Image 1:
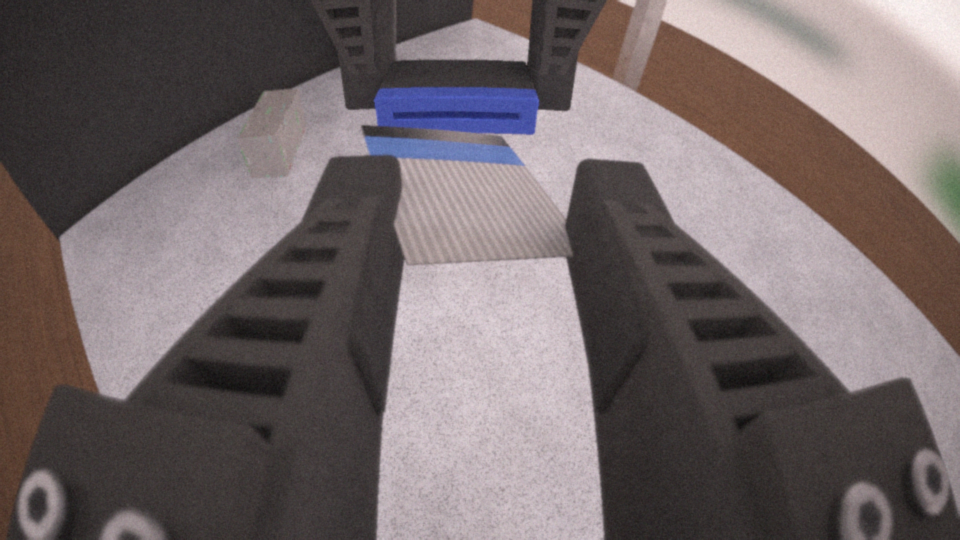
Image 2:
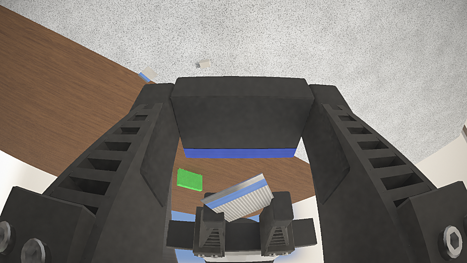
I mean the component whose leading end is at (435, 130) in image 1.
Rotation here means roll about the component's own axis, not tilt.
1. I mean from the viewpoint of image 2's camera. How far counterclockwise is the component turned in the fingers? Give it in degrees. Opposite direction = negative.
16.6
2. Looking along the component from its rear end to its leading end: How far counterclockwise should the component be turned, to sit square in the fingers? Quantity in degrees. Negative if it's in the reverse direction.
16.6
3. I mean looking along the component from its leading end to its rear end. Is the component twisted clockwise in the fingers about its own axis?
No
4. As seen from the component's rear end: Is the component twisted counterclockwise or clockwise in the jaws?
Clockwise
